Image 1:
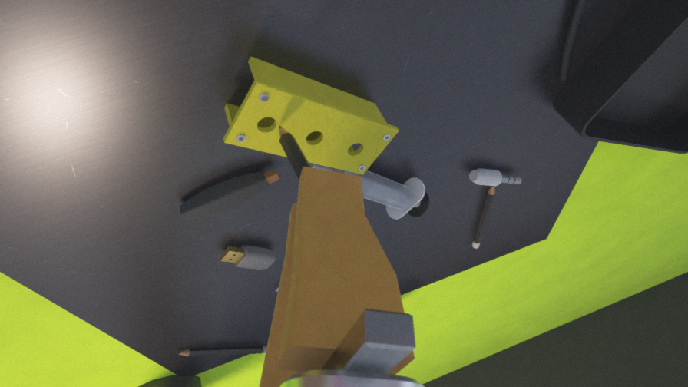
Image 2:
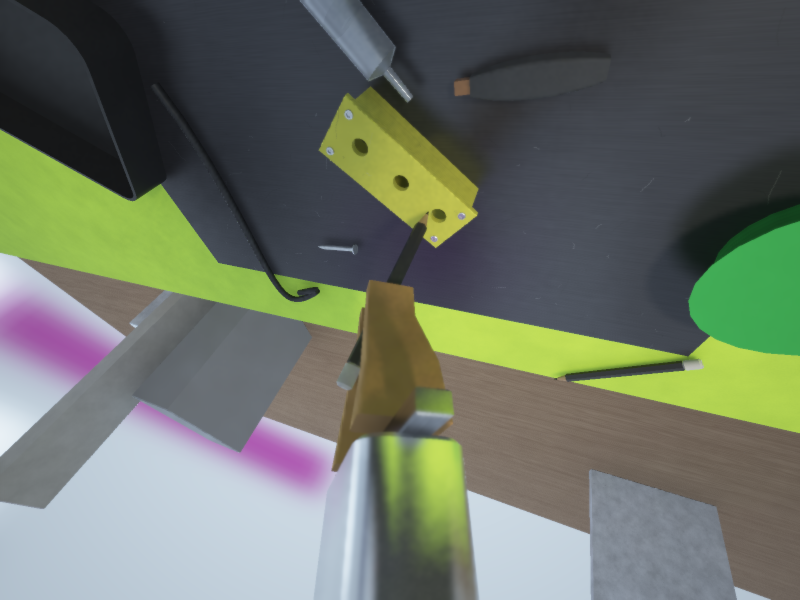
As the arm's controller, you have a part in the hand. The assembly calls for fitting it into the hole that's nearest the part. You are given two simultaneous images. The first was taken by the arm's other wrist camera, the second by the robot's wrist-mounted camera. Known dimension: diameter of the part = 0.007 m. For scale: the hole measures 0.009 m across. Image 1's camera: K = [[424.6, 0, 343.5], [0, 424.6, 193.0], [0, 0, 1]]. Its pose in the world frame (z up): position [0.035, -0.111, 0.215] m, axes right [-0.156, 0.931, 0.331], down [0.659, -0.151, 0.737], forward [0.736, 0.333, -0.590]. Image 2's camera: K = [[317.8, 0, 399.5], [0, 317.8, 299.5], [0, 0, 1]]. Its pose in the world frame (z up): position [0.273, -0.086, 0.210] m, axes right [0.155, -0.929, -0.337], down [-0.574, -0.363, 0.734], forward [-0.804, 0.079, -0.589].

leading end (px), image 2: (428, 211)
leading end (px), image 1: (279, 126)
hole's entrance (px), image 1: (266, 125)
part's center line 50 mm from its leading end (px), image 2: (392, 284)
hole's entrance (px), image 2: (438, 215)
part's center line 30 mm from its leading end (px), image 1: (299, 162)
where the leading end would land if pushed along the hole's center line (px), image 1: (279, 125)
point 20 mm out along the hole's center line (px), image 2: (427, 238)
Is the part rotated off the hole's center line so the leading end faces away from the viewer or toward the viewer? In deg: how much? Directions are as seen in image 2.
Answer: toward, 10 degrees
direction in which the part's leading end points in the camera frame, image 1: [-0.37, -0.60, 0.71]
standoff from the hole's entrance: 1 mm
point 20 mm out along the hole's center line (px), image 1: (277, 154)
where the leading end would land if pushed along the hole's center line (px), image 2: (428, 211)
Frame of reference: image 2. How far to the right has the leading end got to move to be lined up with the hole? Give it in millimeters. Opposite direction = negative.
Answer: 6
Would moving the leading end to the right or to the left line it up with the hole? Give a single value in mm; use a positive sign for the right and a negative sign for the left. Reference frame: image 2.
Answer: 6
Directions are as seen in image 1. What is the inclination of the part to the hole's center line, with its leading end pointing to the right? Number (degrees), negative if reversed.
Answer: -4
